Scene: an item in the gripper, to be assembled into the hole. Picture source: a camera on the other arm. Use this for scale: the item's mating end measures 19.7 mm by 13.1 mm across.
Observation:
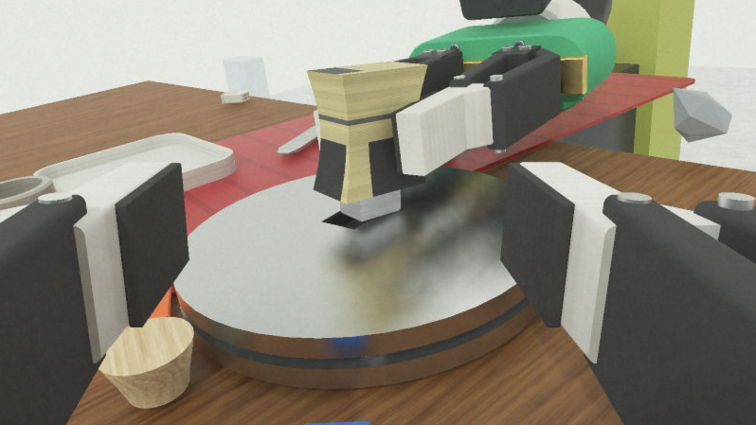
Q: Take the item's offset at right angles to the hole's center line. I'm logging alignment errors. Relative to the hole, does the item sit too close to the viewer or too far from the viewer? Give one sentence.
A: It sits too close to the viewer.
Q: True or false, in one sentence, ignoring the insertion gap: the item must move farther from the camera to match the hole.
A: True, it must move farther from the camera.
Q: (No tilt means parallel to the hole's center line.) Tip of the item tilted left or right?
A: Left
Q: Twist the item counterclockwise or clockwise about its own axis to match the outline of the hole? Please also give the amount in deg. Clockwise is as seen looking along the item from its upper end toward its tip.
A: 14° counterclockwise
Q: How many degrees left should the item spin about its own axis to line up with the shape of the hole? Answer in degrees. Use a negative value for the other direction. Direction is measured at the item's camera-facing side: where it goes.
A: -14
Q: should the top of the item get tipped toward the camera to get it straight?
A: yes
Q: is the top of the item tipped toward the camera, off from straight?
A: no
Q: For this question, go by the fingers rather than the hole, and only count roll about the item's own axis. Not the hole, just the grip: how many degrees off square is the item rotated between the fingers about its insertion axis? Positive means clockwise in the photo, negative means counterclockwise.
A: 17°
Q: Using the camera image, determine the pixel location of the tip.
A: (370, 211)
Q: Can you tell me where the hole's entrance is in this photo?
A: (356, 213)
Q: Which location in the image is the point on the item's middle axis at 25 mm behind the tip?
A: (369, 149)
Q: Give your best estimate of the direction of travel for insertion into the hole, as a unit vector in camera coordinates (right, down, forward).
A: [0.13, 0.91, 0.39]
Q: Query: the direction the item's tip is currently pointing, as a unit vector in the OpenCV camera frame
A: [0.03, 0.94, 0.34]
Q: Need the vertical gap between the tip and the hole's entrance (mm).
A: 2
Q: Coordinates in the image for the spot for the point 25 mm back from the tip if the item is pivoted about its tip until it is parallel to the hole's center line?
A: (363, 151)
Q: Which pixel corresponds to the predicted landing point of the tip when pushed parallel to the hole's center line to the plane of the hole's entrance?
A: (371, 215)
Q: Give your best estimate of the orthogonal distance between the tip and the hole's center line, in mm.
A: 7
